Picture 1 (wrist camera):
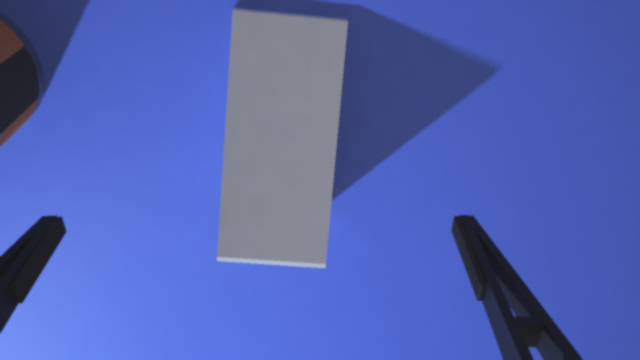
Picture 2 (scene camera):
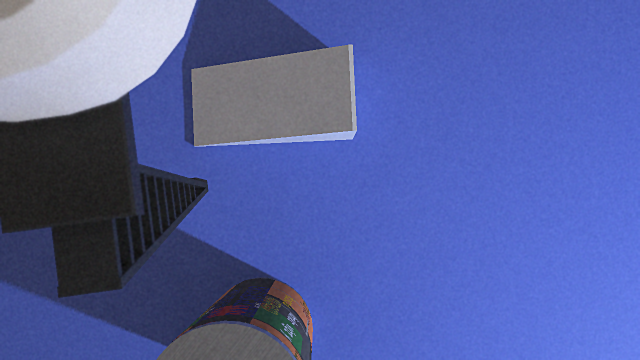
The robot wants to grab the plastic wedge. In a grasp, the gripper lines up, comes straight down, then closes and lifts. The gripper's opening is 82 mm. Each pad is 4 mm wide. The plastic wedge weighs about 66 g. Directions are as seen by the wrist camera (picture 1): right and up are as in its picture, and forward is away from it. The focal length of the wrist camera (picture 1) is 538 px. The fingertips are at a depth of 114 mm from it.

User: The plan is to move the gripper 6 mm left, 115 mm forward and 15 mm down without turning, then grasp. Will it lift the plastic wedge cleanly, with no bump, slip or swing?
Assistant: No

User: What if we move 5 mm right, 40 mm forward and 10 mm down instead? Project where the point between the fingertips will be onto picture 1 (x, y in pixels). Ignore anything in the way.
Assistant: (292, 248)
